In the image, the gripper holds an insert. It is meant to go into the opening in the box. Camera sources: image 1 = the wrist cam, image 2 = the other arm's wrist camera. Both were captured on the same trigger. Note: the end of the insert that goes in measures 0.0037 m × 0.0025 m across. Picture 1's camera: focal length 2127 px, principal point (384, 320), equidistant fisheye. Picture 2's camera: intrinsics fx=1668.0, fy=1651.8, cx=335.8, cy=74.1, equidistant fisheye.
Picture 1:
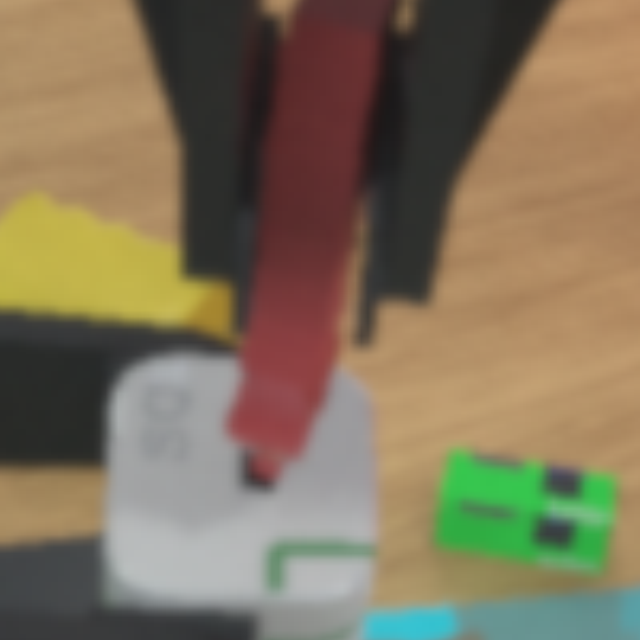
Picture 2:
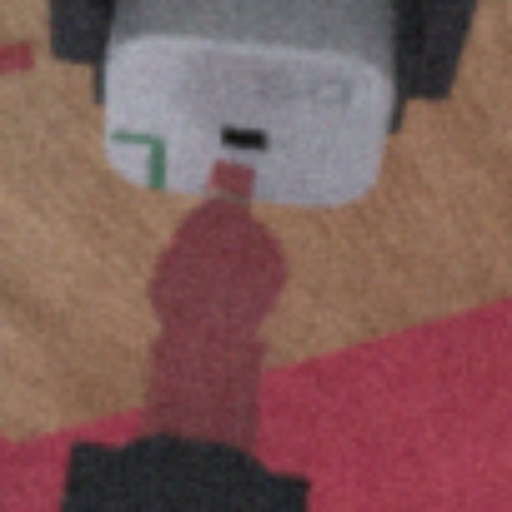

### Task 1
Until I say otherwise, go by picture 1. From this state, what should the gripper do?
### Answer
Swing the insert's rear end 2° left, pivoting on its tip. Turn it 16° counterclockwise, as seen from its rear end. Shift the insert 1.2 mm left and 0.8 mm away from the camera. Then guide it straight in.
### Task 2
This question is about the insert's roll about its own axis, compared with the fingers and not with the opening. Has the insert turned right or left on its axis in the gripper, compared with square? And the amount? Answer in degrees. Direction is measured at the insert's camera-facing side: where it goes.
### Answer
Can't tell exactly from this view: somewhere between 33° left and 3° right. I'd look again from closer, or from another side.
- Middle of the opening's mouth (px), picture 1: (257, 470)
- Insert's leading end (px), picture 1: (271, 461)
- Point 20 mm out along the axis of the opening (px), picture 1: (268, 329)
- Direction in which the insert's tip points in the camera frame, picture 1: [-0.13, 0.60, 0.79]
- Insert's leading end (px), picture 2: (232, 169)
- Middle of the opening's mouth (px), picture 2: (244, 139)
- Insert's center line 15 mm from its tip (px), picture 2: (212, 315)
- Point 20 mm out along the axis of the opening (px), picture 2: (224, 329)
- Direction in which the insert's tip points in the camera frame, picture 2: [0.08, -0.81, 0.59]
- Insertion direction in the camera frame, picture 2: [0.05, -0.79, 0.62]
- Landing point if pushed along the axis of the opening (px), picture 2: (235, 145)
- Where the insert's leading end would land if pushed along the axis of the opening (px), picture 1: (270, 478)
